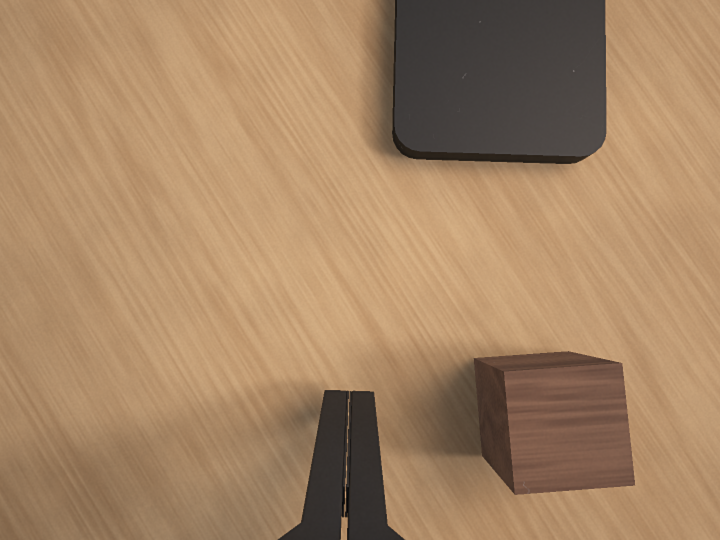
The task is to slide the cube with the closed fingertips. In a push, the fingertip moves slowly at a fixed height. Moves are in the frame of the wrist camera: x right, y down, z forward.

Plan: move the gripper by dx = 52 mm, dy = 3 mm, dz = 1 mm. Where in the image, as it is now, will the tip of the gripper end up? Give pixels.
(507, 412)

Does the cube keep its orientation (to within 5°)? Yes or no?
Yes
